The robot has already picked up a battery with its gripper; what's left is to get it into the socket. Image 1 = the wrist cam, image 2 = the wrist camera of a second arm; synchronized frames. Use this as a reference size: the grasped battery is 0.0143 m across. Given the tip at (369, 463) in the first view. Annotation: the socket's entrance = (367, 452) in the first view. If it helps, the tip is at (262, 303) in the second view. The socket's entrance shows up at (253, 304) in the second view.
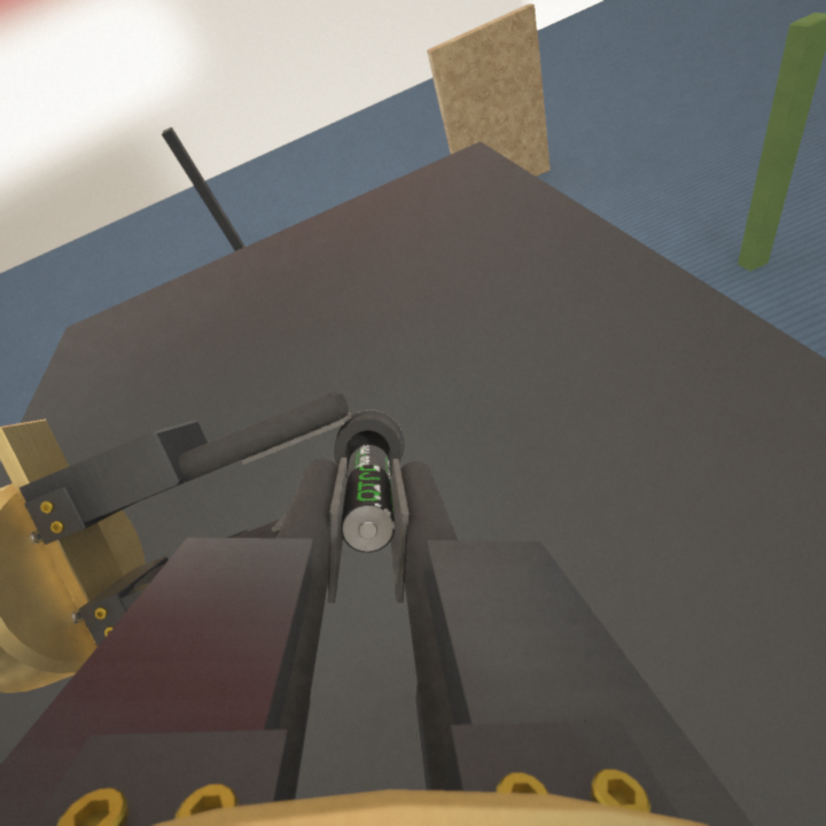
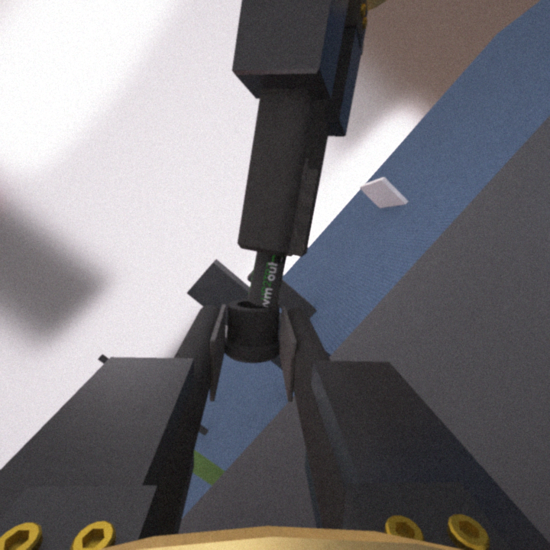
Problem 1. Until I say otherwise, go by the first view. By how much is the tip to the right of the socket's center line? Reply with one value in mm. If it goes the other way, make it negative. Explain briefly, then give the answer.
Tip at (369, 463), socket at (367, 452)
Gap along the axis ≈ 1.1 mm
Pushed straight in, it lands at (369, 463)
Its miss has a component of 1.3 px to the right
Scale that way ≈ 2.74 px/mm
Offset = 1.3 / 2.74 = 0.5 mm
=> 0.5
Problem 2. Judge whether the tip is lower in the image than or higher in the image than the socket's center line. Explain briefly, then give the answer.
Tip at (369, 463), socket at (367, 452)
Gap along the axis ≈ 1.1 mm
Pushed straight in, it lands at (369, 463)
Its miss has a component of 10.6 px toward the bottom of the picture
Scale that way ≈ 2.7 px/mm
Offset = 10.6 / 2.7 = 3.9 mm
=> Lower
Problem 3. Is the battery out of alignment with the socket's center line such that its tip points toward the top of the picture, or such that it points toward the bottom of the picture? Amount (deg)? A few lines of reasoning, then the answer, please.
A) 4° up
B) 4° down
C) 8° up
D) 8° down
Tip at (369, 463)
50 mm back along its center line: (367, 528)
If it were straight, that would be at (359, 502)
The difference has a component of 27.1 px toward the bottom of the picture
At about 3.77 px/mm, that's 27.1 / 3.77 = 7.2 mm
Its tail end leans asin(7.2 / 50) = 8° that way, so its tip points toward the top of the picture
=> C
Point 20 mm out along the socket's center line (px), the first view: (364, 463)
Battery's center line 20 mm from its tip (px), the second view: (270, 261)
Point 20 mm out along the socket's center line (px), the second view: (255, 262)
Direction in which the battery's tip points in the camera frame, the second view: [-0.20, 0.97, 0.13]
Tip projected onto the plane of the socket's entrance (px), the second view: (262, 305)
